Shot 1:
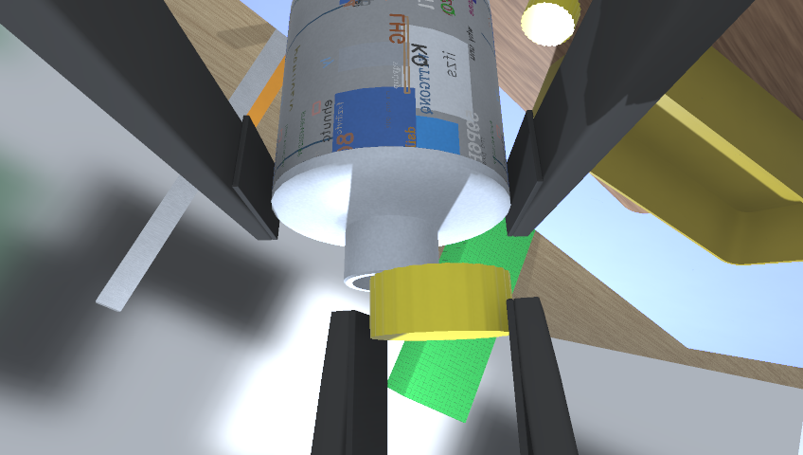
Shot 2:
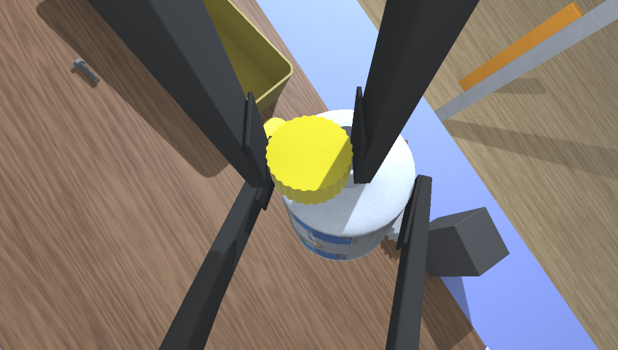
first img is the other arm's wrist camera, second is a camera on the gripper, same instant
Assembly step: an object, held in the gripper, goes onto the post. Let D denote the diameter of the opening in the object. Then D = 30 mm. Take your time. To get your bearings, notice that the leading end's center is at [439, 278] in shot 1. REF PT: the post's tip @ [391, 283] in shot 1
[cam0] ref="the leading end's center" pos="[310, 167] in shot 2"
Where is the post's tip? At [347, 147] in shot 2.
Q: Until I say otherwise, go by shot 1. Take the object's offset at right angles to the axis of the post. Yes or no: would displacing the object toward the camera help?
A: No
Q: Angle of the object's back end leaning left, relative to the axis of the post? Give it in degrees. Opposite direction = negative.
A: -1
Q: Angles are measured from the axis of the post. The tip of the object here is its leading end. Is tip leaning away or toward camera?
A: toward
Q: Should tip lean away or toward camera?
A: away
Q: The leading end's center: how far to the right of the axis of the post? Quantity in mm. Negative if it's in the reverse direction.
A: 12.9
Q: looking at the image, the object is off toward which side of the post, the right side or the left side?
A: the right side
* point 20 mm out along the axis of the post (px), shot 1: [392, 355]
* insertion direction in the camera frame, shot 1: [-0.01, -0.94, 0.34]
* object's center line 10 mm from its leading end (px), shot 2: [309, 156]
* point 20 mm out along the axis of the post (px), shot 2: [349, 123]
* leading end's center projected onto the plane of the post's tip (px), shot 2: [310, 169]
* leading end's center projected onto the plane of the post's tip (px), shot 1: [438, 269]
